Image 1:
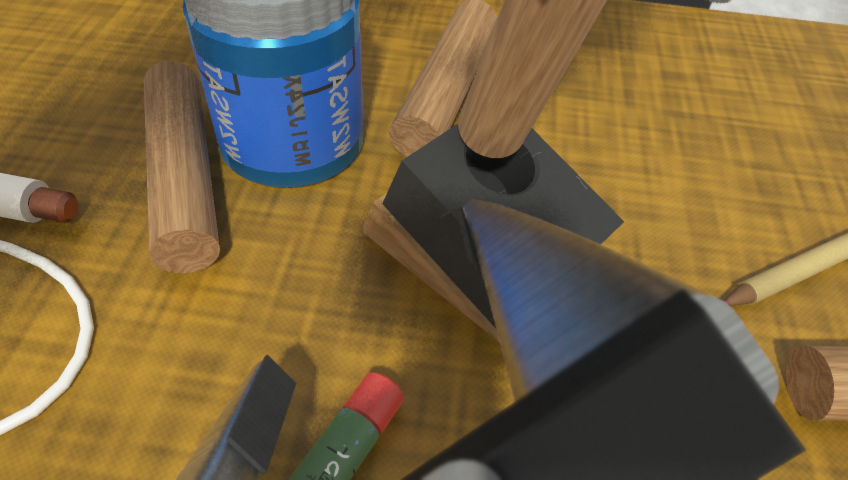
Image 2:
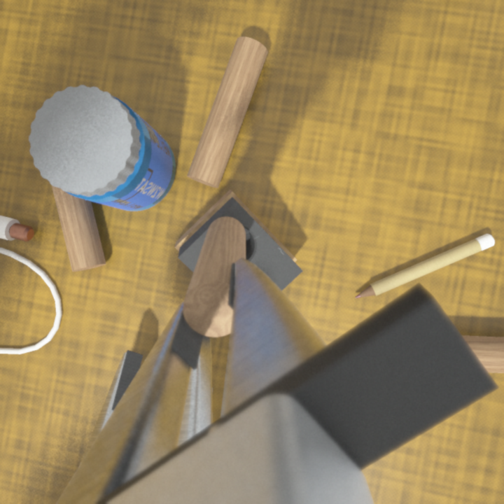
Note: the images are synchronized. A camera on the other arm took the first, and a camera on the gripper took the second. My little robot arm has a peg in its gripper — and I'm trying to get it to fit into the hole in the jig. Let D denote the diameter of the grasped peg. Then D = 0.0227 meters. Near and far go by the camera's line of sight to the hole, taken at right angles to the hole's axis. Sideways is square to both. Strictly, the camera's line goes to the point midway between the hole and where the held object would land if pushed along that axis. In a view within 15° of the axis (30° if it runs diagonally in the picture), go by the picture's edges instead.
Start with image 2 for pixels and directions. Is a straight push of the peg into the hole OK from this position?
No. Tilt the peg's back end 7 degrees right and 5 degrees toward the top of the picture, pivoting on its tip. Shift the peg 5.5 mm right and 8.0 mm toward the bottom of the picture. Then push it straight in.
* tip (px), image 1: [491, 127]
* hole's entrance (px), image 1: [502, 159]
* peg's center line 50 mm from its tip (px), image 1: [541, 24]
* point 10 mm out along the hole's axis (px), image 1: [514, 143]
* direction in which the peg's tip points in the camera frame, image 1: [-0.16, 0.37, 0.92]
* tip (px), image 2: [226, 235]
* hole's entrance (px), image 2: [234, 246]
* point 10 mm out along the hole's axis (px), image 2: [236, 249]
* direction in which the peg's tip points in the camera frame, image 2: [-0.01, -0.31, 0.95]
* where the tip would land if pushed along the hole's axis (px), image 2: [225, 233]
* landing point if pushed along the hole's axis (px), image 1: [485, 137]

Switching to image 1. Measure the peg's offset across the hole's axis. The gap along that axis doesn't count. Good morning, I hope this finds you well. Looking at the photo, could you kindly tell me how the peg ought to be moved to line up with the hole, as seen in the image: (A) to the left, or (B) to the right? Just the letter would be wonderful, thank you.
B

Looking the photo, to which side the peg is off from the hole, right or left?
Left
